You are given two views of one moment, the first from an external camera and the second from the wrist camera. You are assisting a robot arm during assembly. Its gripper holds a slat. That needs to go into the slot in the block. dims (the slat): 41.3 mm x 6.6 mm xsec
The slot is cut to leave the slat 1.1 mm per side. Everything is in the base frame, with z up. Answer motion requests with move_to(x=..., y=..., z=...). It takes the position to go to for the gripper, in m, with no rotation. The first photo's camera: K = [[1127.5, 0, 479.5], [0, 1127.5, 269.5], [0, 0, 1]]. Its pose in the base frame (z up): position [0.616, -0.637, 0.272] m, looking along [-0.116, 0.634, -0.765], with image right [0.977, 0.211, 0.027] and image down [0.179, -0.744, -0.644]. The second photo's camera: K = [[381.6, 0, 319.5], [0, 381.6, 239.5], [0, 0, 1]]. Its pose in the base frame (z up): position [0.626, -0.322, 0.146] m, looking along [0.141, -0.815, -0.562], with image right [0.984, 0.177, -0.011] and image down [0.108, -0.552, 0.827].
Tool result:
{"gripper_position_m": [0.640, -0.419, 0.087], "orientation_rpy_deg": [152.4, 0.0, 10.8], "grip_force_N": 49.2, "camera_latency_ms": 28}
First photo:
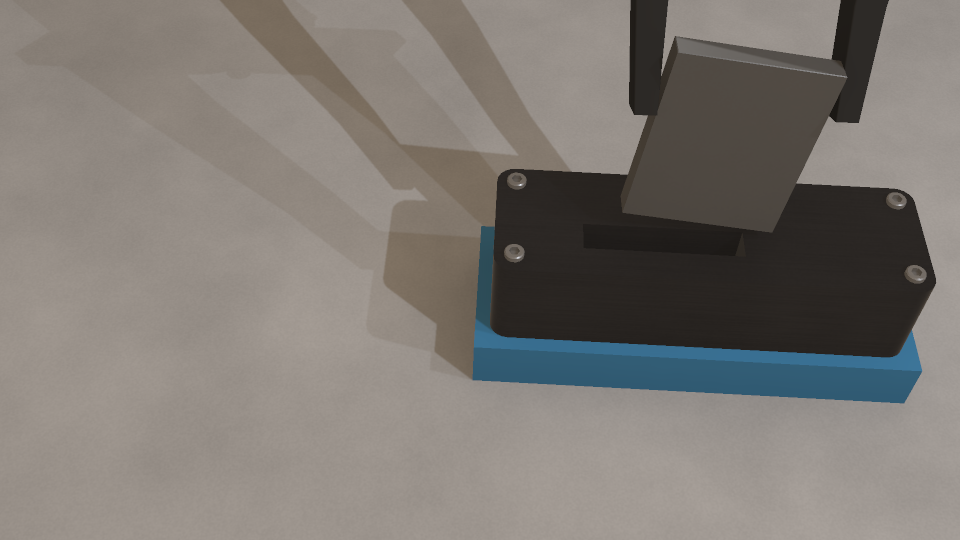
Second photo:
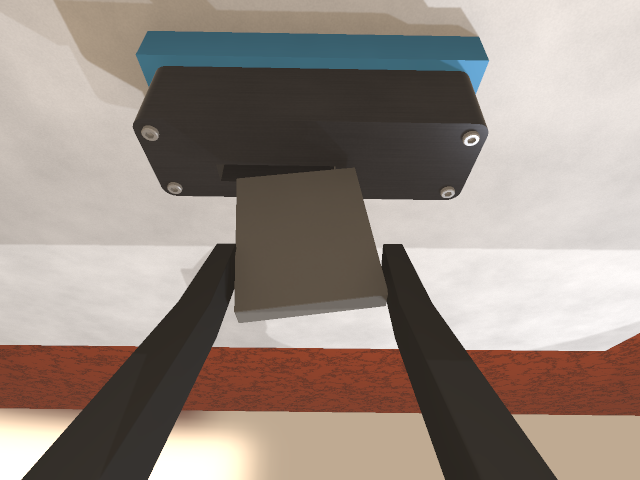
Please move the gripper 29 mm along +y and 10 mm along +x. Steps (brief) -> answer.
Now at [0.640, -0.419, 0.087]
Move by [0.010, 0.029, 0.000]
x: 0.640 + 0.010 = 0.650
y: -0.419 + 0.029 = -0.390
z: 0.087 + 0.000 = 0.087
Answer: move_to(x=0.650, y=-0.390, z=0.087)

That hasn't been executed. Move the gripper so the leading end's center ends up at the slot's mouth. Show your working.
Now at [0.640, -0.419, 0.087]
Move by [-0.007, -0.005, -0.006]
x: 0.640 - 0.007 = 0.633
y: -0.419 - 0.005 = -0.424
z: 0.087 - 0.006 = 0.081
Answer: move_to(x=0.633, y=-0.424, z=0.081)
